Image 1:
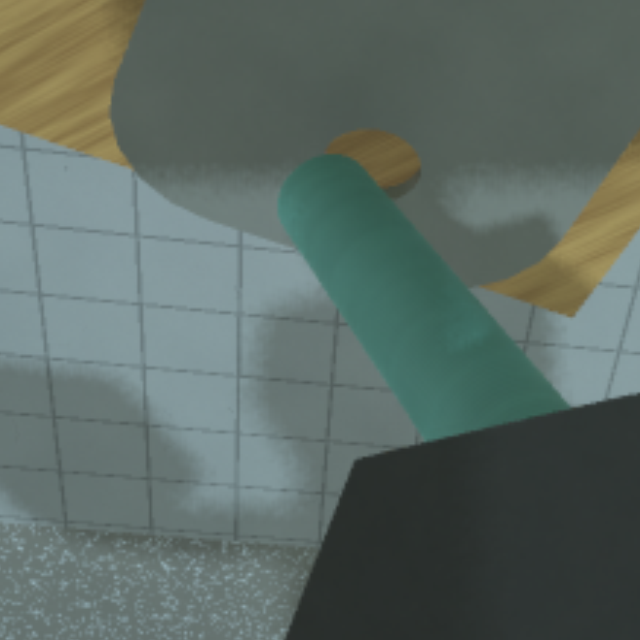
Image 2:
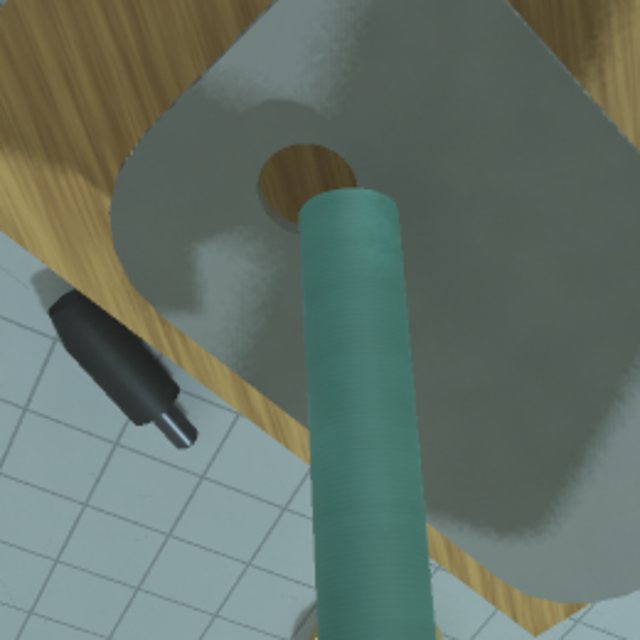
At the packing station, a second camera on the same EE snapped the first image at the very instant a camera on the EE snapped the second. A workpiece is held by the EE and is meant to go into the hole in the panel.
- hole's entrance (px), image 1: (372, 166)
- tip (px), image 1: (325, 198)
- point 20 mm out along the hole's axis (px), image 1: (342, 318)
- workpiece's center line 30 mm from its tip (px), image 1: (449, 362)
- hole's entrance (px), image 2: (307, 190)
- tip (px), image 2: (348, 215)
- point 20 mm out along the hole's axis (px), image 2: (291, 294)
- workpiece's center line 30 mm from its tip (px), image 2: (370, 534)
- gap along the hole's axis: 8.5 mm
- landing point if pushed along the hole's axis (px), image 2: (351, 175)
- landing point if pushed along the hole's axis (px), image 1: (338, 139)
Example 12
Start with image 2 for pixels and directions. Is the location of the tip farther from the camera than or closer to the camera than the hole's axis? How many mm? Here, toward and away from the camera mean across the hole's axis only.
closer, 2.2 mm
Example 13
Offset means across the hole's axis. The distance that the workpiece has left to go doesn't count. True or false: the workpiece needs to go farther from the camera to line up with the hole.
True
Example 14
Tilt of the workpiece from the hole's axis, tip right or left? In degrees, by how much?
left, 9°
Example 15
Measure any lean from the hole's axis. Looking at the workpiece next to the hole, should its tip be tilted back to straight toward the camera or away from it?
Its tip should be tilted back away from the camera.
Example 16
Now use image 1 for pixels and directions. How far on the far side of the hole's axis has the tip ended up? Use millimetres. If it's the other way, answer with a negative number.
-2.8
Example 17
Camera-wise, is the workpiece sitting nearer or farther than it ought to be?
nearer
